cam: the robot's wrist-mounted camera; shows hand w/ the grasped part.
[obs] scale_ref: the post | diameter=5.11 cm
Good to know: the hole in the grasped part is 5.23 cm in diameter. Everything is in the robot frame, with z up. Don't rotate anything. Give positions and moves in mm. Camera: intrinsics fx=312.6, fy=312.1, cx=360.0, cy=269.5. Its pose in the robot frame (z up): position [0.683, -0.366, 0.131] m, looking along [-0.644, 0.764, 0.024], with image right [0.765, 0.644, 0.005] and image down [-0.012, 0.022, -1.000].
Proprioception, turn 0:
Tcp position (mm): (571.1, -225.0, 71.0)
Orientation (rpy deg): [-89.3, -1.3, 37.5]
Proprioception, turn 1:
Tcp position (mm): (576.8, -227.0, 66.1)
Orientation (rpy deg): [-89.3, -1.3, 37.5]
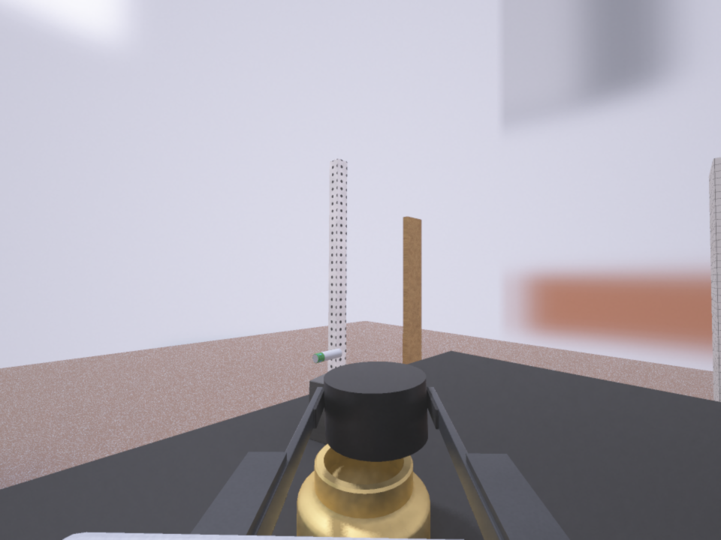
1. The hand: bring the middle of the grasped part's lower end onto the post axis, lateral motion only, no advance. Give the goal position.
(575.0, -235.5, 66.1)

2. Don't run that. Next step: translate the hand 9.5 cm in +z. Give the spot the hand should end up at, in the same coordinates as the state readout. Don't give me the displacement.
(576.8, -227.0, 161.1)

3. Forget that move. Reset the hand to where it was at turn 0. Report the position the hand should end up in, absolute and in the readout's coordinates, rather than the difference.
(571.1, -225.0, 71.0)
